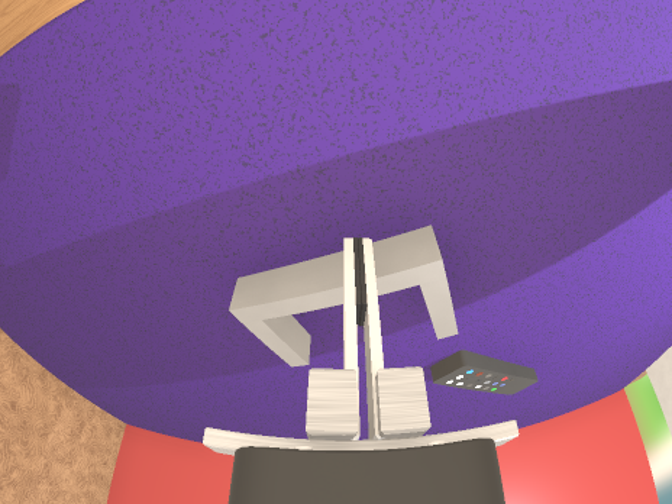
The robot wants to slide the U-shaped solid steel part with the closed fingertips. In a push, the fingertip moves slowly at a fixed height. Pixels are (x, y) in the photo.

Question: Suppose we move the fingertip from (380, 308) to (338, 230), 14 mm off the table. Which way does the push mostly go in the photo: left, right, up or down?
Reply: up

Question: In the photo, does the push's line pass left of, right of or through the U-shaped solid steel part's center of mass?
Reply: Right of it

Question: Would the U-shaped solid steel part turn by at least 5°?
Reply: Yes.
